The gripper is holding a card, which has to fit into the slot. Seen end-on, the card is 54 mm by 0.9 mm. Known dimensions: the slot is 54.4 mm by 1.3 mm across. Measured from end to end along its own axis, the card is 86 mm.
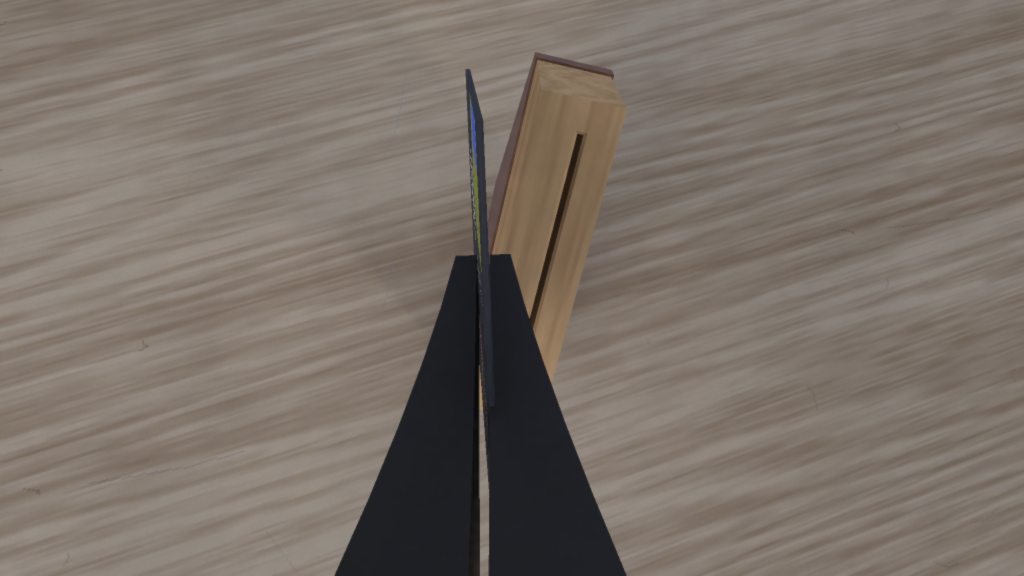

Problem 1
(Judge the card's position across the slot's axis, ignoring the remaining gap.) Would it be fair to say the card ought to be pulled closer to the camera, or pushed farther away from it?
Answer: pushed
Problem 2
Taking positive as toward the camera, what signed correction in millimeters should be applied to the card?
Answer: -13 mm
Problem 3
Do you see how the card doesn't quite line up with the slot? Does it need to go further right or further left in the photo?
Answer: It needs to go further right.
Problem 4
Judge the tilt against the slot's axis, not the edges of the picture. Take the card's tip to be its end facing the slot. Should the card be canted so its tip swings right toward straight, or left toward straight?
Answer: Right
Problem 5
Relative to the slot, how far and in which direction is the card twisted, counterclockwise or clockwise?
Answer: It's twisted 15° counterclockwise.
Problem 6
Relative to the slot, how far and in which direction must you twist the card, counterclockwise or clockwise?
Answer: Twist it 15° clockwise.
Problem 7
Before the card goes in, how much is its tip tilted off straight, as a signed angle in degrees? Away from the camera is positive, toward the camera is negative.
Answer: +6°
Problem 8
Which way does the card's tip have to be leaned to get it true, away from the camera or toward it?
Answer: Toward
